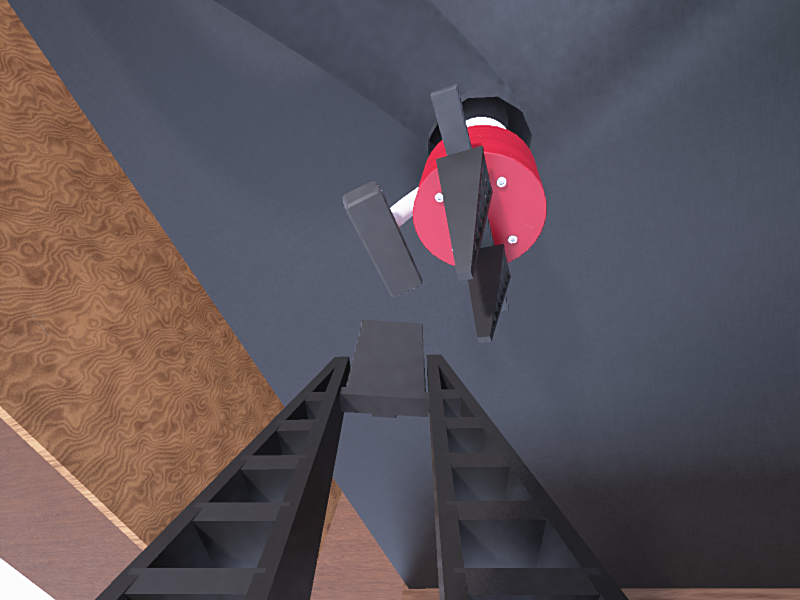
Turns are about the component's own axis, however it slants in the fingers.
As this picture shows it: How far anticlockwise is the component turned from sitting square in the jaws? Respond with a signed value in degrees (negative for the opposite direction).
-6
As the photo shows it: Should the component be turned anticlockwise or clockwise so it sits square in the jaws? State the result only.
Anticlockwise
